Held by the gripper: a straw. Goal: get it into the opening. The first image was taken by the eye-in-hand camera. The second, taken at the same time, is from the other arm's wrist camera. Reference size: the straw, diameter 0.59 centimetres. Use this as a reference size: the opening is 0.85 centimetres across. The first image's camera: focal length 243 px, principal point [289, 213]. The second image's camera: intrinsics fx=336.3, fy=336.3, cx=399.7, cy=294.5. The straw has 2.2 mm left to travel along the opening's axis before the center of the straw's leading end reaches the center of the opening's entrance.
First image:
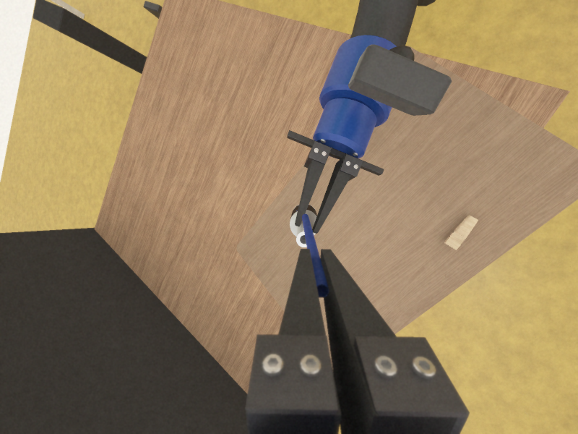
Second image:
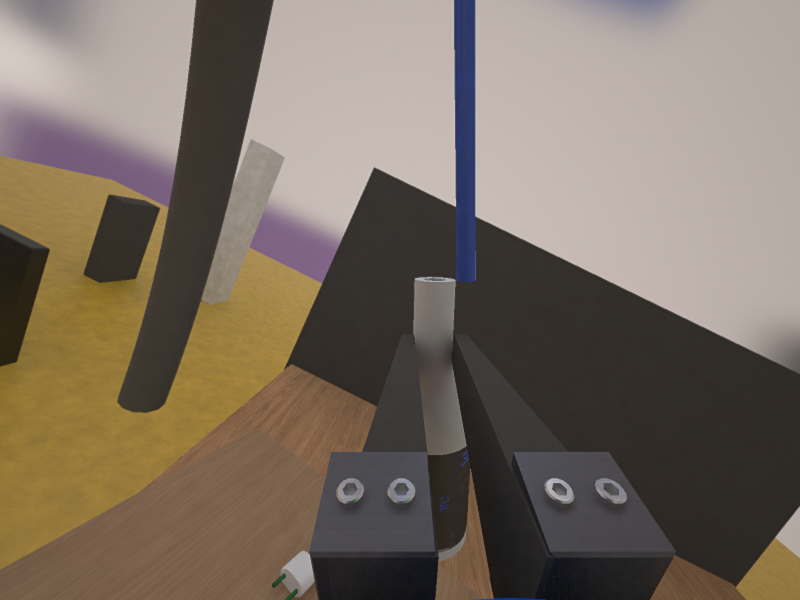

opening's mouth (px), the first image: [304, 239]
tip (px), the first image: [305, 217]
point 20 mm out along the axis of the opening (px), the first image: [304, 246]
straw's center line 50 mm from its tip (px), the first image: [309, 234]
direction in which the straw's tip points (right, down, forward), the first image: [0.01, -0.23, 0.97]
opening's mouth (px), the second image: [435, 279]
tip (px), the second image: [466, 280]
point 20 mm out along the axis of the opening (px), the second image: [437, 224]
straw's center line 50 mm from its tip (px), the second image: [465, 109]
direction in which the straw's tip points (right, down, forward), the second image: [0.04, 0.99, 0.15]
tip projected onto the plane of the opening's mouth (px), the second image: [465, 287]
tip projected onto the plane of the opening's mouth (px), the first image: [305, 216]

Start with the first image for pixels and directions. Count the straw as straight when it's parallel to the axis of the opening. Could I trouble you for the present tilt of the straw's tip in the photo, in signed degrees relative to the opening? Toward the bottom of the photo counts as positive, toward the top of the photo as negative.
-2°

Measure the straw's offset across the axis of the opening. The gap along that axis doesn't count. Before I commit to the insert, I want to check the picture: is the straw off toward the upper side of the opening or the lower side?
It's off toward the upper side in the picture.

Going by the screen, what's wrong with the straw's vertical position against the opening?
It's high

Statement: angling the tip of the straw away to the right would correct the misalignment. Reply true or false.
true

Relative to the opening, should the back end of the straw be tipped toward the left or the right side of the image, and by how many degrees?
Toward the left side, 3 degrees

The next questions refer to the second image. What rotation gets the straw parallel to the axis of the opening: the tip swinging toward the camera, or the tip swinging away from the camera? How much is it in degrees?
0 degrees

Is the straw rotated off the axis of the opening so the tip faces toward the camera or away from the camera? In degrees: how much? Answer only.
0 degrees

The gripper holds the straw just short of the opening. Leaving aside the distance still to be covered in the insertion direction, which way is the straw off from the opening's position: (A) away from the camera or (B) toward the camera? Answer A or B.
B
